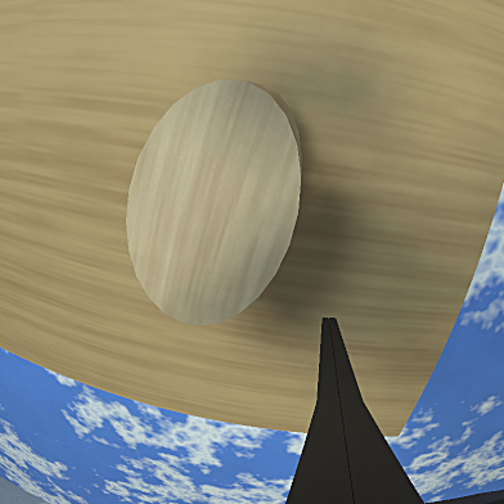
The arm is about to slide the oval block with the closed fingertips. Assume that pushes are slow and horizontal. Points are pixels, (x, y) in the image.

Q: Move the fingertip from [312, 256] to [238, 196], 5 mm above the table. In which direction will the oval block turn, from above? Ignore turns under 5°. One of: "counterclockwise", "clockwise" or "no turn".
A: no turn
